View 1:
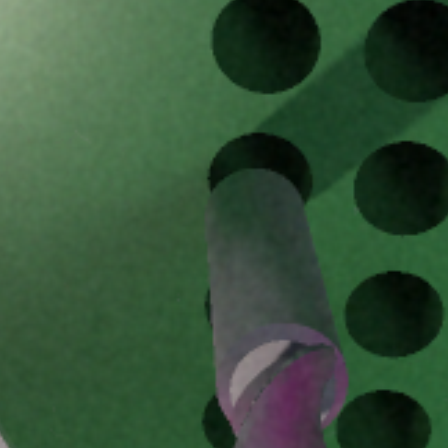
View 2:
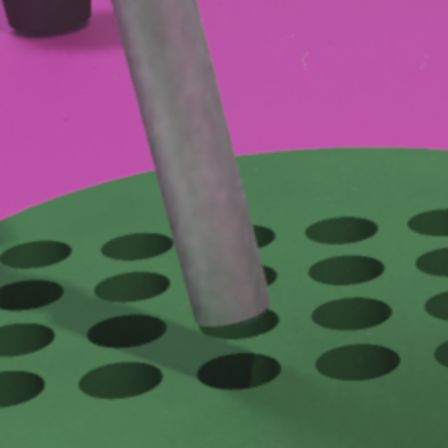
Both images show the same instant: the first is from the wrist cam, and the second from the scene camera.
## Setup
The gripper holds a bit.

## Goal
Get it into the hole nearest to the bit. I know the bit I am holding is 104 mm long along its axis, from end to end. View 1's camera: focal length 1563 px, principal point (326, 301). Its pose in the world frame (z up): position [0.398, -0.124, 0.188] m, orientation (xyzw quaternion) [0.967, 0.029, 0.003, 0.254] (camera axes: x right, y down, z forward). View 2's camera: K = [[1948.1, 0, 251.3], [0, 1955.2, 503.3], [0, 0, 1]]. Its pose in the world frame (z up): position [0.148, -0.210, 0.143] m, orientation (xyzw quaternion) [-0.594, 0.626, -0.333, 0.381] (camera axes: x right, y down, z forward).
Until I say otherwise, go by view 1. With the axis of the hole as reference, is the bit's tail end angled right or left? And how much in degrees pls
5 degrees right
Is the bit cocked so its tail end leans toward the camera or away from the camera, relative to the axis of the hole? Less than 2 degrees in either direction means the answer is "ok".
Toward
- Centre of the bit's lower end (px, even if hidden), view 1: (254, 213)
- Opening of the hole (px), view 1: (260, 181)
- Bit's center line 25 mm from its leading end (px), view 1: (267, 294)
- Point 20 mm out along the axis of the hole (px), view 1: (251, 264)
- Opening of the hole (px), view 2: (239, 371)
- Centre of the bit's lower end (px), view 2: (234, 318)
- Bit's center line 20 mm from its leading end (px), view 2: (199, 178)
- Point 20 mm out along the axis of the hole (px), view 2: (226, 236)
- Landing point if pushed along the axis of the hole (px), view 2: (239, 371)
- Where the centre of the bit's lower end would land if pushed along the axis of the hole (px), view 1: (257, 181)
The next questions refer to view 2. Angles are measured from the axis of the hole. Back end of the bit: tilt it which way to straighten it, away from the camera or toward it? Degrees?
Toward the camera, 6°
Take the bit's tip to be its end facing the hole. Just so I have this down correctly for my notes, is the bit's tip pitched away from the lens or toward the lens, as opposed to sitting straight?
Toward
